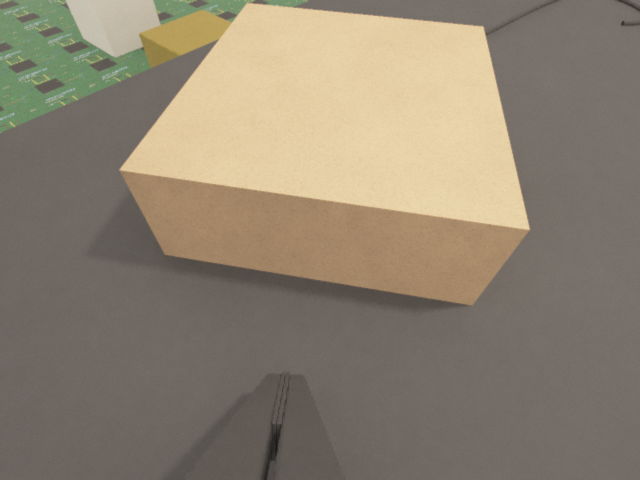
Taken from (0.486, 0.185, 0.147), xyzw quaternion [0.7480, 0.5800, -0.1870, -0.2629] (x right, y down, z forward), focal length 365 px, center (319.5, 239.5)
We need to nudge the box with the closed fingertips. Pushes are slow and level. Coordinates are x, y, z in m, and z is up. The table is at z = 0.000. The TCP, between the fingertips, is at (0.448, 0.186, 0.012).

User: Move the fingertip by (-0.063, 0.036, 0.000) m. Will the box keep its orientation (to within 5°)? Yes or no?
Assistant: Yes
